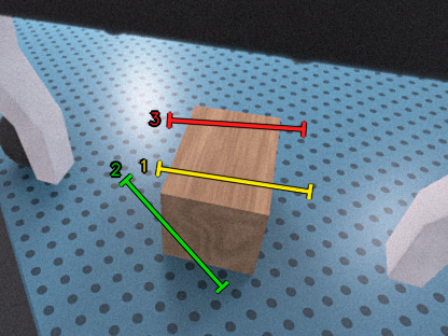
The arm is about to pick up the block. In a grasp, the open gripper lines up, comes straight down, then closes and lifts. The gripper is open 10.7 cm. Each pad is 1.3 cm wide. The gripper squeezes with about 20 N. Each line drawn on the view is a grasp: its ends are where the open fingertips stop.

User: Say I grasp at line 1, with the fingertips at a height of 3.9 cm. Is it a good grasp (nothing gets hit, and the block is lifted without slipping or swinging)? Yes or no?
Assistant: Yes
